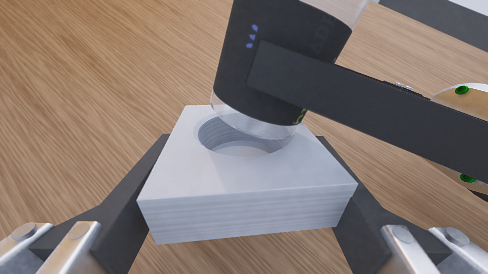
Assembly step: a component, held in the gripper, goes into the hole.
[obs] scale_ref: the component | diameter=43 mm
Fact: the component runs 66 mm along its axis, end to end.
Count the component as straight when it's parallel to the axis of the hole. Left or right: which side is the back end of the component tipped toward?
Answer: Right
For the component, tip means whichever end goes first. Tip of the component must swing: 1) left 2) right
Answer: 2
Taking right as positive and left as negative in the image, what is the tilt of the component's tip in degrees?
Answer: -18°
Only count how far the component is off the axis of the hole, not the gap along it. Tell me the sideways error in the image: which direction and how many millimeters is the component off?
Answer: Right, 4.4 mm
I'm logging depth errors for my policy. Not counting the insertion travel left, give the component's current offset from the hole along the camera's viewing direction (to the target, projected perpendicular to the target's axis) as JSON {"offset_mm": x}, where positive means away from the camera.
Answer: {"offset_mm": -5.3}
